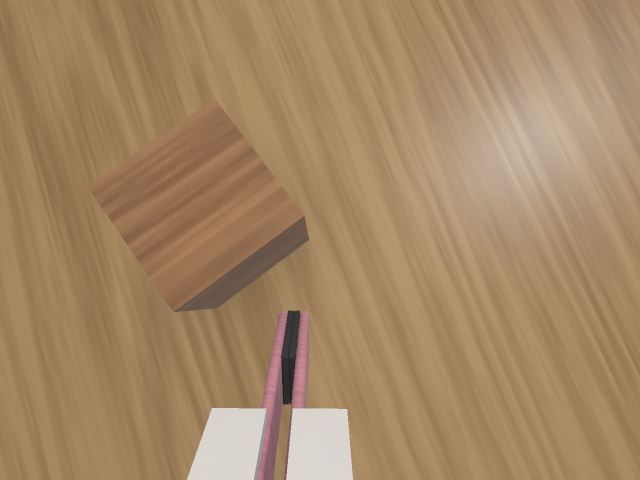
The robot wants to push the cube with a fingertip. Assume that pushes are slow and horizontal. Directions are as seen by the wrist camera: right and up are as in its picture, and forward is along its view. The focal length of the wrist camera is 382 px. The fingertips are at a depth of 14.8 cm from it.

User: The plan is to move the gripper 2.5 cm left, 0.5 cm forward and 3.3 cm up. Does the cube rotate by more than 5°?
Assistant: No.

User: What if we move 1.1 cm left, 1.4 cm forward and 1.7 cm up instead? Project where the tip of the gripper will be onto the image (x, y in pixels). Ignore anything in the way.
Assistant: (269, 283)

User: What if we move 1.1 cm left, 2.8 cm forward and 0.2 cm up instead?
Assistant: (274, 314)
